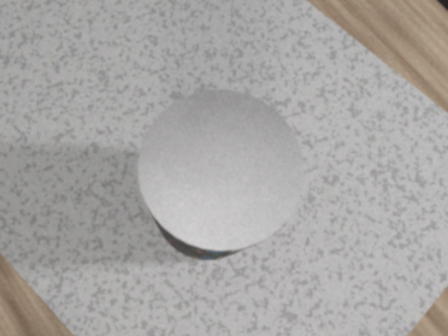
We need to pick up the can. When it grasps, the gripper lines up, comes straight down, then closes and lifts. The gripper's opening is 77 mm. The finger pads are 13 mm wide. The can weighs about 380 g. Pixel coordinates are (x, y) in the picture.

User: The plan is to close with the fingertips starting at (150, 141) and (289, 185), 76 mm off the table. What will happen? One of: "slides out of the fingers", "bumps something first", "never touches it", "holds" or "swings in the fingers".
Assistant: holds
